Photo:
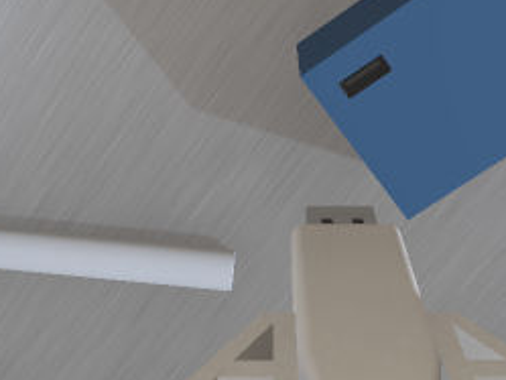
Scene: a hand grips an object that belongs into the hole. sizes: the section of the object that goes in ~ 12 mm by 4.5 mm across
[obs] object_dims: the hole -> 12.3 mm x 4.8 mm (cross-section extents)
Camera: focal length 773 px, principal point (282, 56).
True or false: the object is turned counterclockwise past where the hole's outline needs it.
False
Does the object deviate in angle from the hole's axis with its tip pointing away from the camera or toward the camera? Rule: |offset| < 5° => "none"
none
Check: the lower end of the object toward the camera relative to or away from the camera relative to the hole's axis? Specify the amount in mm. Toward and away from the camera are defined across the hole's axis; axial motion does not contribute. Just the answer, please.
Away, 8.6 mm
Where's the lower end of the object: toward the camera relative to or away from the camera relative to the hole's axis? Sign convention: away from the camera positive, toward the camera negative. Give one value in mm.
8.6
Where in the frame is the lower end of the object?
(339, 217)
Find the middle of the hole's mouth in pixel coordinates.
(365, 76)
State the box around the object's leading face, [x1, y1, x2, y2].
[305, 205, 373, 228]
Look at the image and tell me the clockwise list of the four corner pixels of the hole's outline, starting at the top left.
(337, 83), (381, 54), (392, 70), (349, 99)
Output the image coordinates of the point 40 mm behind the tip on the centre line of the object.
(364, 361)
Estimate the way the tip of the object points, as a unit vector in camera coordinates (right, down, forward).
[-0.01, -0.27, 0.96]
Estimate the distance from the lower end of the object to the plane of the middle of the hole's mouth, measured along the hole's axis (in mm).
48.0 mm
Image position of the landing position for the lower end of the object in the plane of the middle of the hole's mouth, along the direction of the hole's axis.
(323, 123)
